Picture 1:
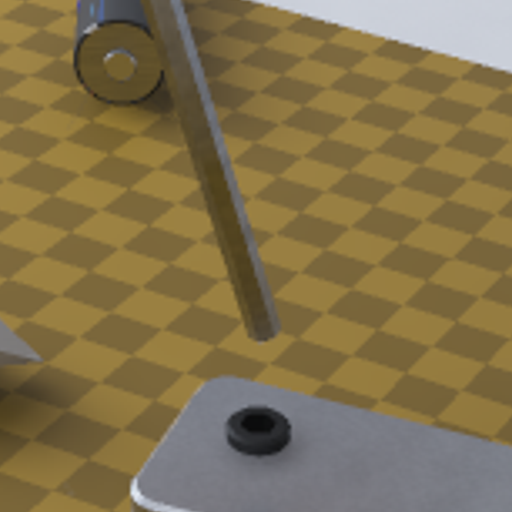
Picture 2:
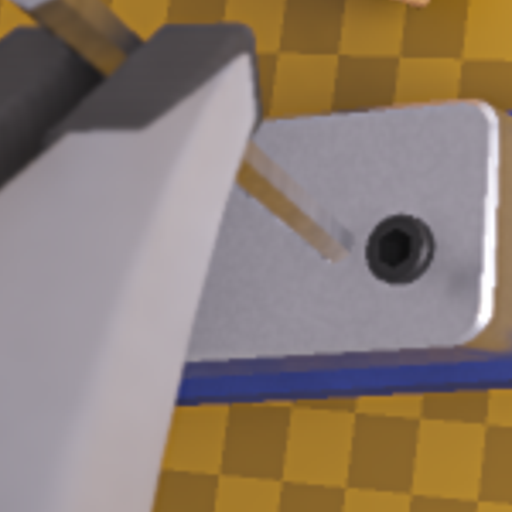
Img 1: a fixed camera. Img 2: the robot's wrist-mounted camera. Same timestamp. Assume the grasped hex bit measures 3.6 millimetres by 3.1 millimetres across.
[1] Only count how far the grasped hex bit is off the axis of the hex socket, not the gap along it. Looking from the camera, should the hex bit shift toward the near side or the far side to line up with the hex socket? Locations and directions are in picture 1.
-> Near side
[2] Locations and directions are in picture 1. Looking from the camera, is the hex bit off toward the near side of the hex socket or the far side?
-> Far side
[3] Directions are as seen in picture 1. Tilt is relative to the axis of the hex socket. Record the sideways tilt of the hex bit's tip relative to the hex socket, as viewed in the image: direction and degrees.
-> Right, 16°
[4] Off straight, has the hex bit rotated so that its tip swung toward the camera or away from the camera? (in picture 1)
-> Toward the camera
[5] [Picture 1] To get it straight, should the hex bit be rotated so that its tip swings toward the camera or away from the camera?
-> Away from the camera
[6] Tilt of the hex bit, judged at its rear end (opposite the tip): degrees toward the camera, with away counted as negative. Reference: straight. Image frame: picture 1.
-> -2°
